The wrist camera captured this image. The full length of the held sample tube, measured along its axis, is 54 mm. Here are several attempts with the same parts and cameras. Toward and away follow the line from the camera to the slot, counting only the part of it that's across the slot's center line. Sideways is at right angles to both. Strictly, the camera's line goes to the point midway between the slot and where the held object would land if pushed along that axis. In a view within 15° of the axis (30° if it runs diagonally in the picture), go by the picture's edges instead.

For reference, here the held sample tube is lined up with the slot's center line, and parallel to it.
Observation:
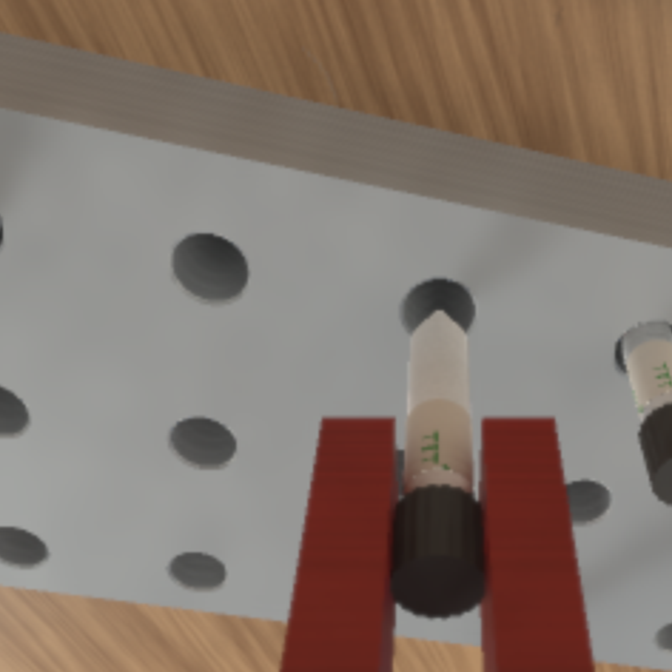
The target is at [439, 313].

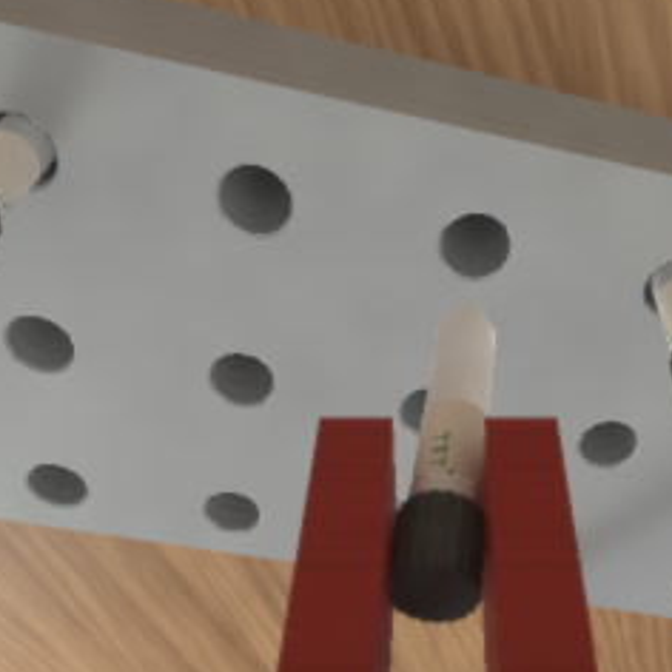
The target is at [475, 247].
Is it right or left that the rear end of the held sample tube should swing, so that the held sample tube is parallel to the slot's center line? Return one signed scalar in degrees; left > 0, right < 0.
-5
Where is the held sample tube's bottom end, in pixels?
[470, 306]
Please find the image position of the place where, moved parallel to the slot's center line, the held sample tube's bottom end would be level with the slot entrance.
[469, 268]

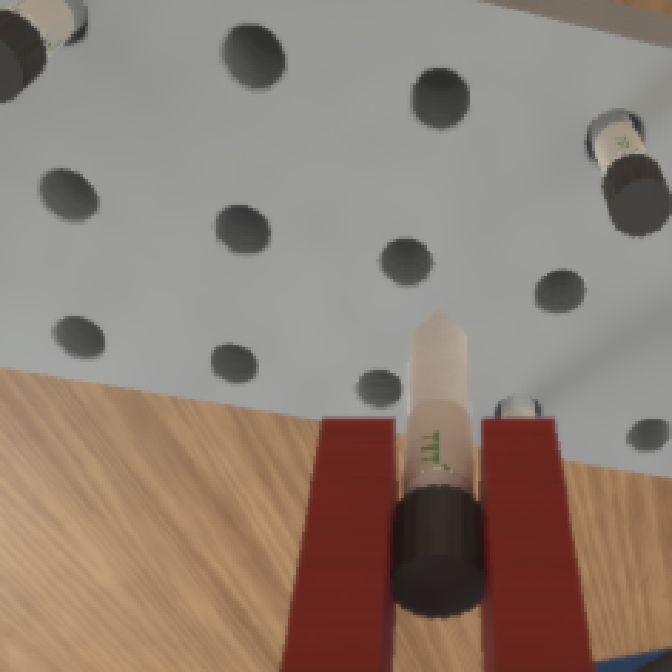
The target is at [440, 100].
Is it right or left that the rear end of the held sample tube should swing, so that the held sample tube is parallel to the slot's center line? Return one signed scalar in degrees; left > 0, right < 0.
0
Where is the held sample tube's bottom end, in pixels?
[439, 316]
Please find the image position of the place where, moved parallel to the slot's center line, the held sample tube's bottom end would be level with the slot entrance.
[439, 174]

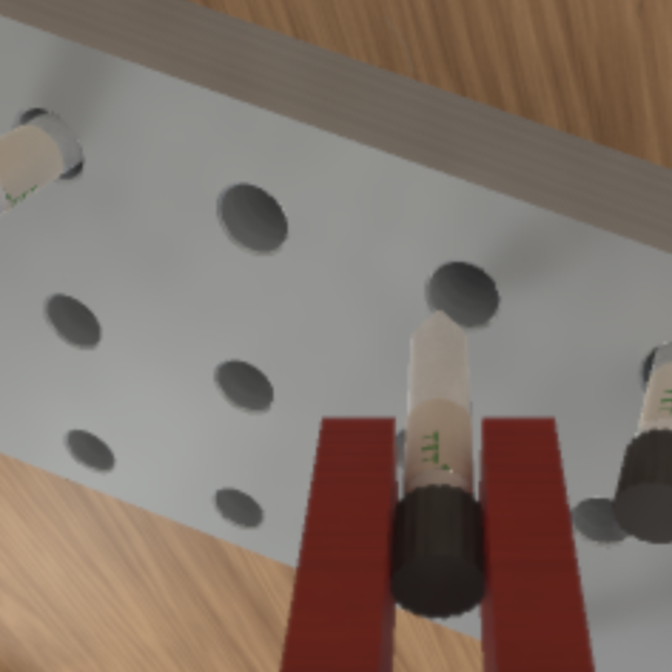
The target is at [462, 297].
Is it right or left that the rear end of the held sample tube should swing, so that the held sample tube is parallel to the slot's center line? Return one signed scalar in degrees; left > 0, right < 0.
16
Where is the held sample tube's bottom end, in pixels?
[439, 316]
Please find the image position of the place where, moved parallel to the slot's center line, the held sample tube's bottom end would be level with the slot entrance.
[442, 310]

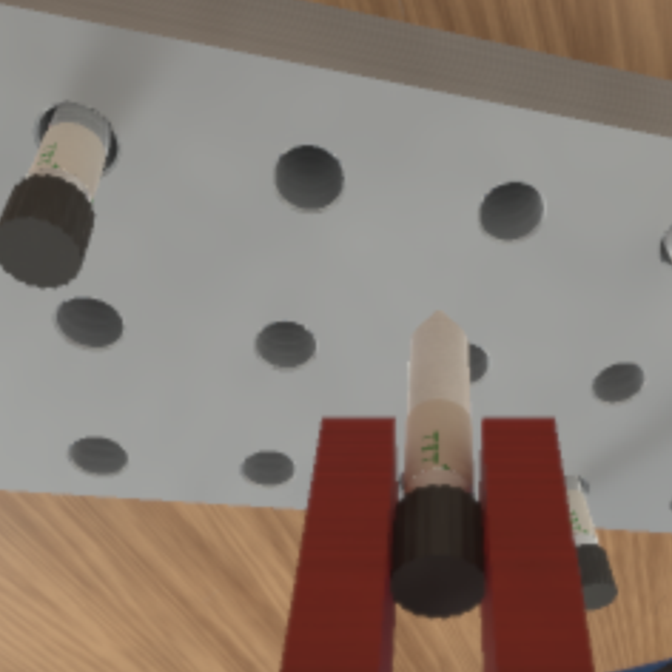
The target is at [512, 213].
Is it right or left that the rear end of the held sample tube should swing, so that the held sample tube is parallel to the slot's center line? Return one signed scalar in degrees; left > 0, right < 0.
-5
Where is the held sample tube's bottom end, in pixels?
[439, 316]
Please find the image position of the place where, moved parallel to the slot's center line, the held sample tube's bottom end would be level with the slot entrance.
[423, 230]

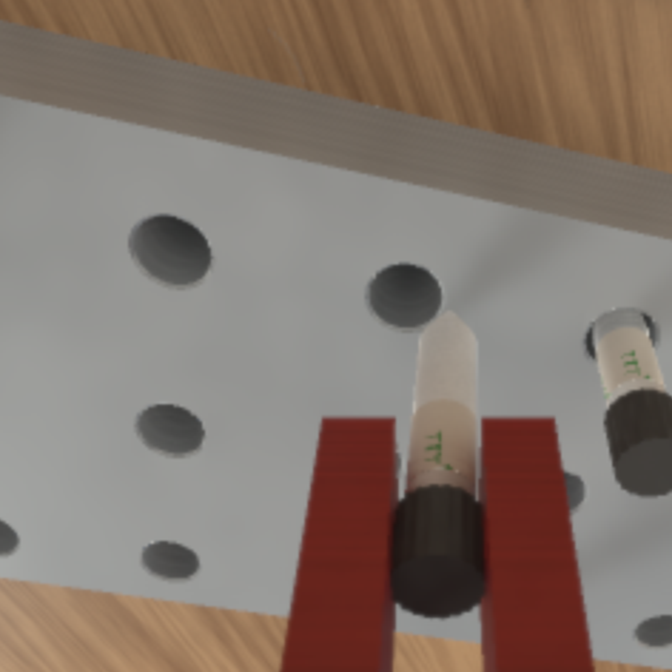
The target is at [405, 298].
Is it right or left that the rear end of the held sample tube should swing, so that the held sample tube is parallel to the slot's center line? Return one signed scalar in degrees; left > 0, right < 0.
-1
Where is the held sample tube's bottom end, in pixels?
[449, 316]
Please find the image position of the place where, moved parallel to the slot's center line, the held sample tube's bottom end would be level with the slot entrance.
[449, 313]

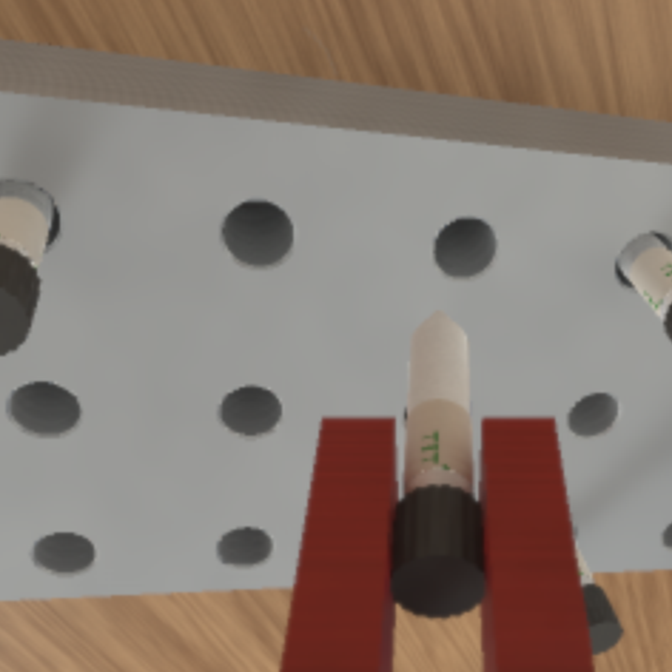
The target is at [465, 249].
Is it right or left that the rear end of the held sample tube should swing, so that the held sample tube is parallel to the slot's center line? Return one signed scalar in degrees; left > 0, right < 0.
-12
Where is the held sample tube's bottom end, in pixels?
[439, 316]
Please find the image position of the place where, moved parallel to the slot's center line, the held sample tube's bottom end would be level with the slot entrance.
[414, 260]

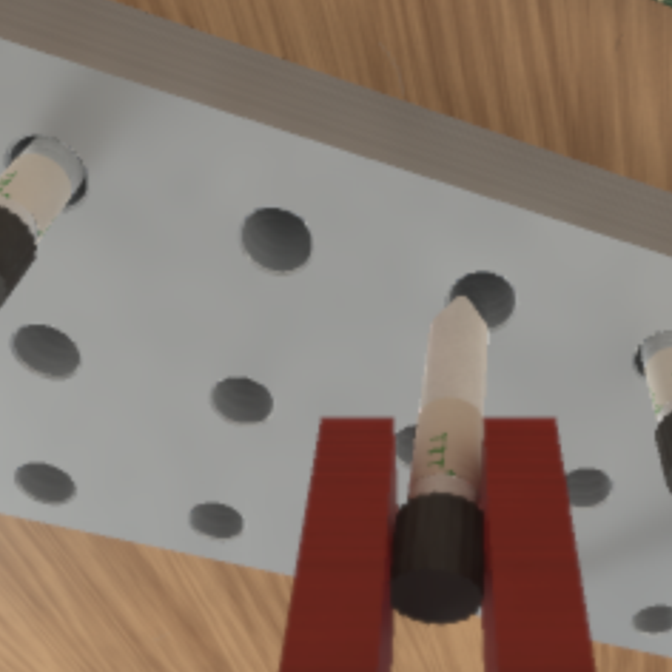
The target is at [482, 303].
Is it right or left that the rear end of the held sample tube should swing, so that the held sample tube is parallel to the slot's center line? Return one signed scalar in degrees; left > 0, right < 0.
-3
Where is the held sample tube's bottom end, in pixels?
[461, 301]
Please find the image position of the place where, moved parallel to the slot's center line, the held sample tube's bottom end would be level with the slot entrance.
[462, 260]
